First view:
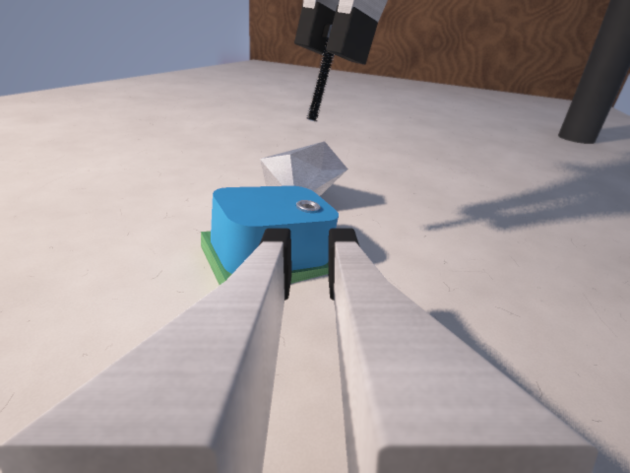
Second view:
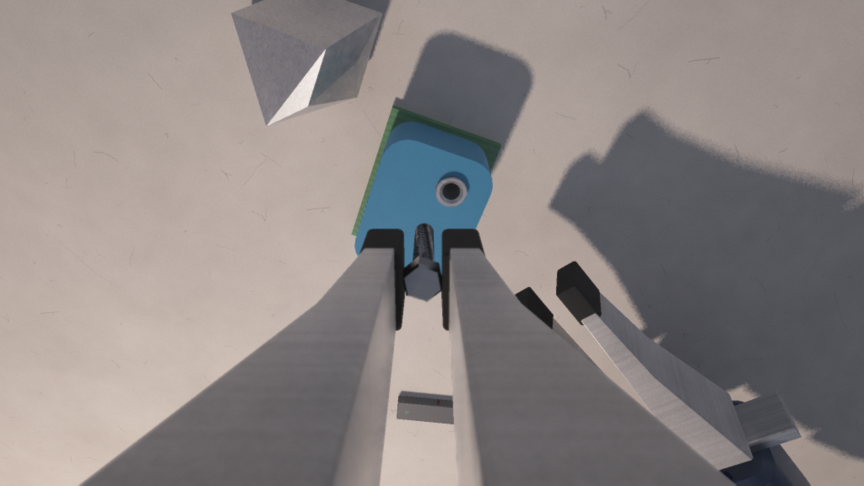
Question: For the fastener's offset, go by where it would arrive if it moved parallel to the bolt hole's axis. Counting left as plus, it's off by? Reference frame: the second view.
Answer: 9.7 mm
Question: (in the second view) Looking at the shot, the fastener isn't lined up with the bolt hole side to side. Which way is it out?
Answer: Left
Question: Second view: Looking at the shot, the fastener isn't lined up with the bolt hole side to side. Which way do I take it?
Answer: Right
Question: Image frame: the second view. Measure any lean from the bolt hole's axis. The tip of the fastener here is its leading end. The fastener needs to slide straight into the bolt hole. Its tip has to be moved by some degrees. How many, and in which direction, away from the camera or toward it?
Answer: 8 degrees, toward the camera.
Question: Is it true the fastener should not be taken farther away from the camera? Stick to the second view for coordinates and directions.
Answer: No
